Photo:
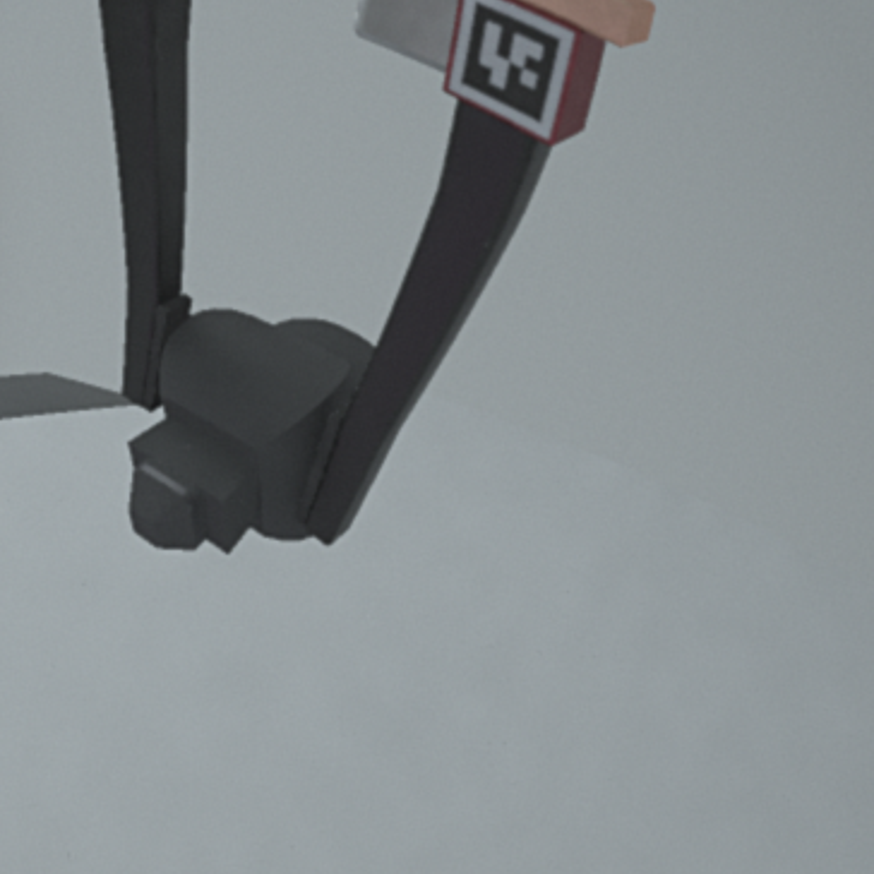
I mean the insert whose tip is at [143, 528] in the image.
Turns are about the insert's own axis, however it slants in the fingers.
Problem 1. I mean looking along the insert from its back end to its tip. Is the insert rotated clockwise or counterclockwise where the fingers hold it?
Clockwise
